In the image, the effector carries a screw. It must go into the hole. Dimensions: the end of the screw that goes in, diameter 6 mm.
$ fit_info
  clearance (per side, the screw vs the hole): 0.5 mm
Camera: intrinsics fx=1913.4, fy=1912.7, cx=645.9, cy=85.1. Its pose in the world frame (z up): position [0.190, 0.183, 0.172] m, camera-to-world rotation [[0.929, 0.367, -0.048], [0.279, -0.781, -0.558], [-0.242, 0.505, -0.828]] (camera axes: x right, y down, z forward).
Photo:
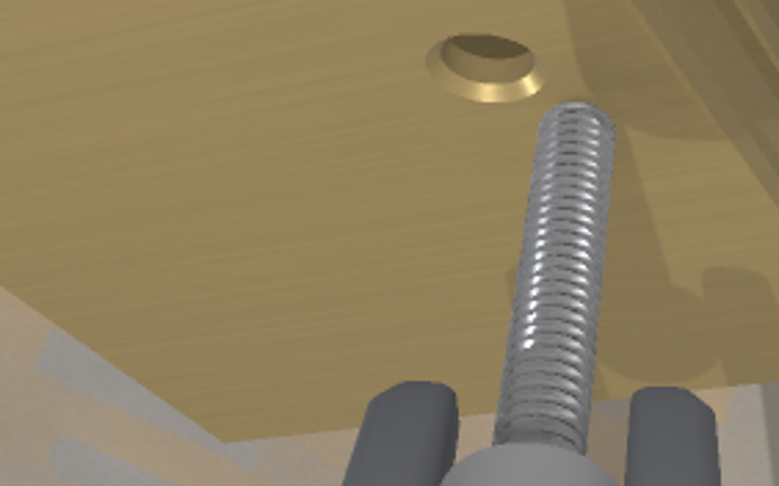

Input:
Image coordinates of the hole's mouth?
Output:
(485, 69)
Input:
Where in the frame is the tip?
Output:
(577, 130)
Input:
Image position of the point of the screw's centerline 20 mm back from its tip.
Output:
(555, 316)
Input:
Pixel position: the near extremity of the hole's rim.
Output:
(488, 42)
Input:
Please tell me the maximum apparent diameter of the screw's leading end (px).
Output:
76
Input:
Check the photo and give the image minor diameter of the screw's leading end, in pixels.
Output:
59
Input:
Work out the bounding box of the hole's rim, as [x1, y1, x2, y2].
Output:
[438, 41, 532, 95]
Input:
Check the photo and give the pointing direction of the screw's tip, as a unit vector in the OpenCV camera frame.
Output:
[0.05, -0.60, 0.80]
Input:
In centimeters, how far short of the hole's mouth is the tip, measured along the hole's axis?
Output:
0.32 cm
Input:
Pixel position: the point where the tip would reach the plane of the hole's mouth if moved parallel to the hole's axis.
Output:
(581, 95)
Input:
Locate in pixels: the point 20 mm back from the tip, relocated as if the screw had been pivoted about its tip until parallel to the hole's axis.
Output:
(550, 373)
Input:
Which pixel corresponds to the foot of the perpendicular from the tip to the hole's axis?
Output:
(480, 104)
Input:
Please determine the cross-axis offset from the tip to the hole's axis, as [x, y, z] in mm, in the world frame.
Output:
[-7.2, 0.7, 2.4]
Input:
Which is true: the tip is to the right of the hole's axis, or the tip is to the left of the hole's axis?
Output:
right
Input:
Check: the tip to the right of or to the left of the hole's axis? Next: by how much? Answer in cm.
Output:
0.74 cm right
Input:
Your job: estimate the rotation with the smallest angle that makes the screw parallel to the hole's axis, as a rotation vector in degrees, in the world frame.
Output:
[18, 4, -4]
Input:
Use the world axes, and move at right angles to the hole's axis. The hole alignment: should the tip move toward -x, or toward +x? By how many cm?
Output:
0.72 cm -x
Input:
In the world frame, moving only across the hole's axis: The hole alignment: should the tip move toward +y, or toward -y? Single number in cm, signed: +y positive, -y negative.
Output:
0.07
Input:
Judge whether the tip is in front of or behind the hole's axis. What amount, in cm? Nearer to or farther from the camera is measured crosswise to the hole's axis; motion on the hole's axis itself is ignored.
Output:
0.19 cm behind
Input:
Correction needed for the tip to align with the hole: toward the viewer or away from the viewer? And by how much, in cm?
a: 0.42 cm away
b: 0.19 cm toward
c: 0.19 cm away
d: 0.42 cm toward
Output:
b
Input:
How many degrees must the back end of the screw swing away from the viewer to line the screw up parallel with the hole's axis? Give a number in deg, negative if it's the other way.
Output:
19
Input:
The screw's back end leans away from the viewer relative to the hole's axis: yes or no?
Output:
no
